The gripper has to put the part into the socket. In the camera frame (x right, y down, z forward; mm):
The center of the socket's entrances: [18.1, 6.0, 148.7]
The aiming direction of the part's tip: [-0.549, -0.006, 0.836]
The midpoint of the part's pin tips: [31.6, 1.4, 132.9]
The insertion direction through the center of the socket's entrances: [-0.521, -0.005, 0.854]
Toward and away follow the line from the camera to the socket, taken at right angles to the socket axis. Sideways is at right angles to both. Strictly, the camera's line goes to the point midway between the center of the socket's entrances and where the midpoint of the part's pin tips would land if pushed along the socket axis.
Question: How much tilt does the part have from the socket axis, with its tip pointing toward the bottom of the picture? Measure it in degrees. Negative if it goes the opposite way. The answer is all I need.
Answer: 0

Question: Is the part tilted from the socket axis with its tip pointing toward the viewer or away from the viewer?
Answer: Toward

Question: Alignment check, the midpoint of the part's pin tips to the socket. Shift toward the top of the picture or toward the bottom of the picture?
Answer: Down

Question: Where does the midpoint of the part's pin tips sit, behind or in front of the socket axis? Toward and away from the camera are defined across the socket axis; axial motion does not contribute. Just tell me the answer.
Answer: Behind
